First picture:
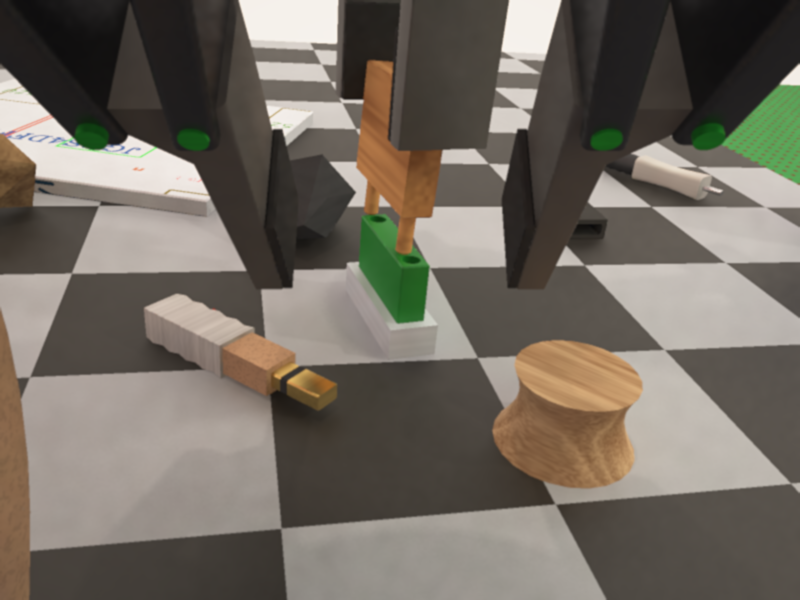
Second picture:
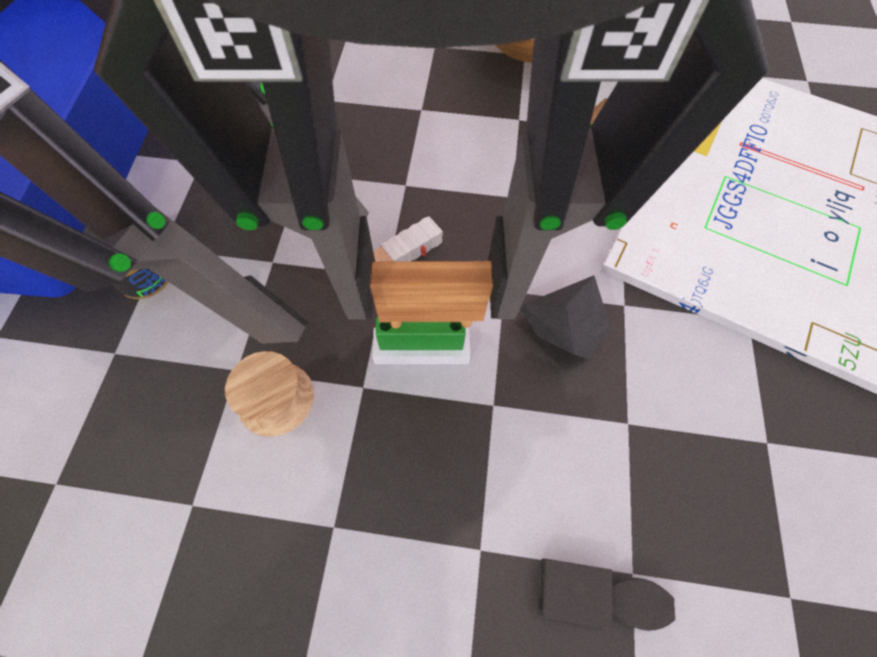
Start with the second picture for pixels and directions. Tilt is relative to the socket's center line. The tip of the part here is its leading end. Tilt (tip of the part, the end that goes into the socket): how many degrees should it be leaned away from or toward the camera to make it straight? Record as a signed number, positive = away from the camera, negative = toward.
-3°

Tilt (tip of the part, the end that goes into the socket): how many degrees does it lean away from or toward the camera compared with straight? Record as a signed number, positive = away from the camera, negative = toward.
3°

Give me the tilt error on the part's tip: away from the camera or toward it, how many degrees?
Away from the camera, 3°

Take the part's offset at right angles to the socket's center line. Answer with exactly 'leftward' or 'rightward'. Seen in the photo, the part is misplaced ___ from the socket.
rightward

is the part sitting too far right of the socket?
yes

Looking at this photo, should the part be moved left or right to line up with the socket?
It should be moved left.

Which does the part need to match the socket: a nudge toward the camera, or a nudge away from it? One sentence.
It needs a nudge toward the camera.
